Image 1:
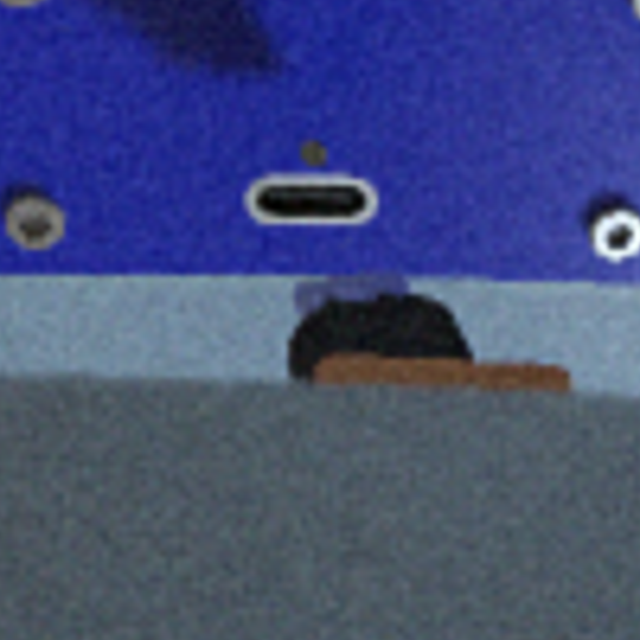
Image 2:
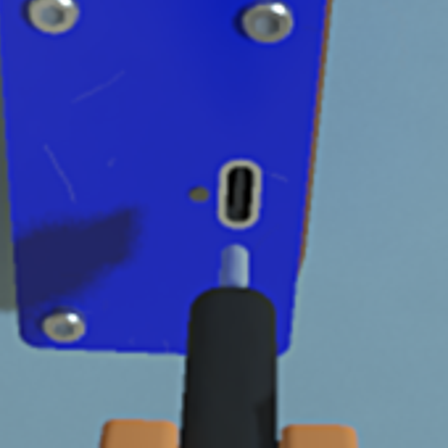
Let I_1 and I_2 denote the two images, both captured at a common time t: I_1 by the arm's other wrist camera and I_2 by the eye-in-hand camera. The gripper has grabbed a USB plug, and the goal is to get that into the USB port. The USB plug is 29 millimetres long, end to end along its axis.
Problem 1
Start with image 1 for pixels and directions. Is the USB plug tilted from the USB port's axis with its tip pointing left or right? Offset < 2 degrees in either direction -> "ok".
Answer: Left
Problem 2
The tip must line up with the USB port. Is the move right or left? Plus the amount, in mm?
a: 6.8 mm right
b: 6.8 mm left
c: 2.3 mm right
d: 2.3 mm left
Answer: d
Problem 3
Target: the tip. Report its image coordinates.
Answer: (349, 287)
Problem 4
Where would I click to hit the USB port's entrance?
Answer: (311, 200)
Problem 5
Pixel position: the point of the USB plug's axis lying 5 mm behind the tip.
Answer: (364, 327)
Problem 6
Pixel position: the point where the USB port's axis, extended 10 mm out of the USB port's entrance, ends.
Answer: (315, 271)
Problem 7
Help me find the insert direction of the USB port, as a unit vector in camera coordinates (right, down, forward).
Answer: [-0.10, -0.68, 0.72]
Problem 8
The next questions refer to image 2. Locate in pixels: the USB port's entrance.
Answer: (239, 194)
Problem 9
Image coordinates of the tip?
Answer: (233, 277)
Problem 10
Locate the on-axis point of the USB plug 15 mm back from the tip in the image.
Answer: (230, 401)
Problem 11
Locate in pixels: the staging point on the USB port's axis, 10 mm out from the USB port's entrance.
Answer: (238, 271)
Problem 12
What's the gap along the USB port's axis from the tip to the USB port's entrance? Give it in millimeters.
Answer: 12.7 mm
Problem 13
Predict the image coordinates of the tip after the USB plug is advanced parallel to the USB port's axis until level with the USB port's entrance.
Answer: (235, 178)
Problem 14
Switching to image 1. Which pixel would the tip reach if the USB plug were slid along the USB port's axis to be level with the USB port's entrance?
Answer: (341, 195)
